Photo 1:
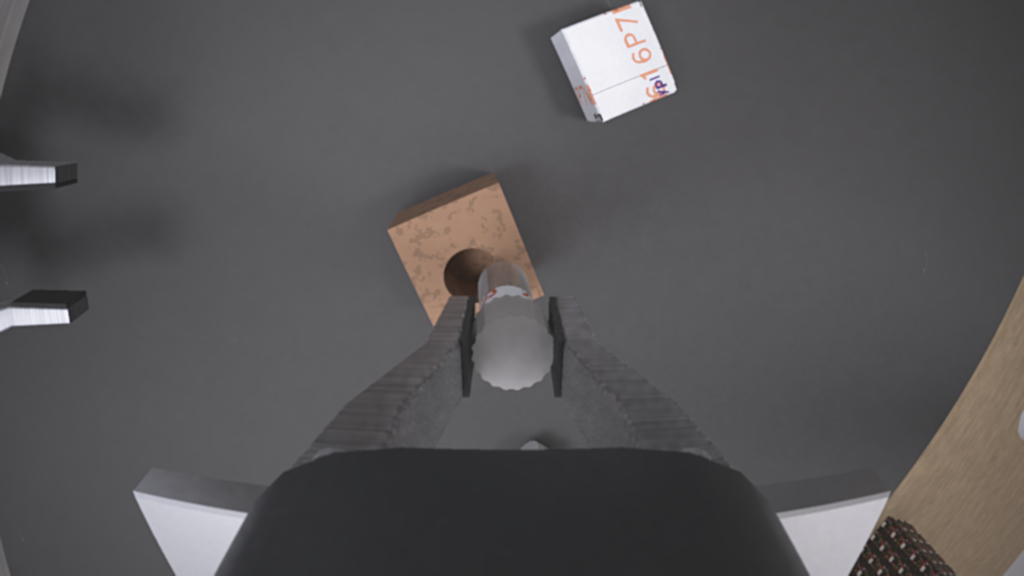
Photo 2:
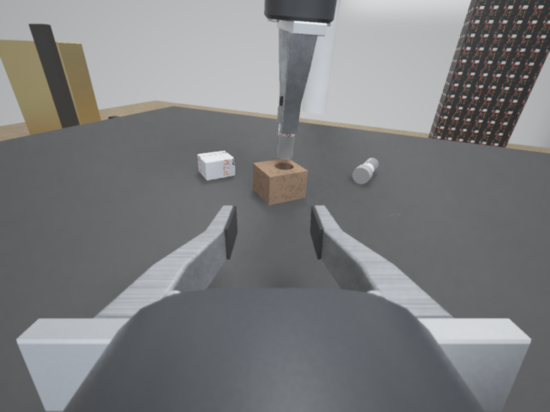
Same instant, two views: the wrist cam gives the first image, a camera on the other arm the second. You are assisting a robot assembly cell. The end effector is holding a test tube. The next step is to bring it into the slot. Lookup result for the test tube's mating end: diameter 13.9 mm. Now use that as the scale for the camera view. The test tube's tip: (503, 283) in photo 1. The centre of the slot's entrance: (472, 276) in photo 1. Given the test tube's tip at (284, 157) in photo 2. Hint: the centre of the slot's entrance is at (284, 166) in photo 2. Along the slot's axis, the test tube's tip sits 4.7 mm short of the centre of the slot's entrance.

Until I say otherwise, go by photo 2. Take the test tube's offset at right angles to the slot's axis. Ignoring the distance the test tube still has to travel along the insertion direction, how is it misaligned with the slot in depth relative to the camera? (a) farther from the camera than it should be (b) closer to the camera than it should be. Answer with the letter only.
a
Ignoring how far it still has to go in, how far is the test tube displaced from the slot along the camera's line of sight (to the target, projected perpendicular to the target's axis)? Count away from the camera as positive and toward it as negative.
+9 mm
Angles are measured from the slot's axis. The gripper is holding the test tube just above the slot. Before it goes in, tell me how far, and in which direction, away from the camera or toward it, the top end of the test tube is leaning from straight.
2 degrees, toward the camera
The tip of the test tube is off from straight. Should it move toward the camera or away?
toward
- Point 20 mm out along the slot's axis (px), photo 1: (474, 300)
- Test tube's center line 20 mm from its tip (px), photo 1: (507, 310)
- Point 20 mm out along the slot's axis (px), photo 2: (285, 143)
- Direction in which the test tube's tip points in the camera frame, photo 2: [-0.06, 0.86, 0.50]
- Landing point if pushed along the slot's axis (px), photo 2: (284, 162)
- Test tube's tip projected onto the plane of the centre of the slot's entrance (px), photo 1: (501, 278)
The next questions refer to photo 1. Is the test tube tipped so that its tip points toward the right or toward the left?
Its tip points toward the right.
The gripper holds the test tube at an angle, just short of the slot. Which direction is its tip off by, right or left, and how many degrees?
Right, 2 degrees
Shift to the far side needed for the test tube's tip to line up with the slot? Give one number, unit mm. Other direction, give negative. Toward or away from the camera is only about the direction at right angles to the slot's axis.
-2
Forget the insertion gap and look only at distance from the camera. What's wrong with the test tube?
Too far from the camera.
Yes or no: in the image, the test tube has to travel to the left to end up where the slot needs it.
Yes
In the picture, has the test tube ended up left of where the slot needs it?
No
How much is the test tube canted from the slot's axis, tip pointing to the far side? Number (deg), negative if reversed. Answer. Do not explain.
-1
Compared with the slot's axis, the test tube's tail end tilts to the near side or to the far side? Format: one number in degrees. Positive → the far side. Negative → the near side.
1
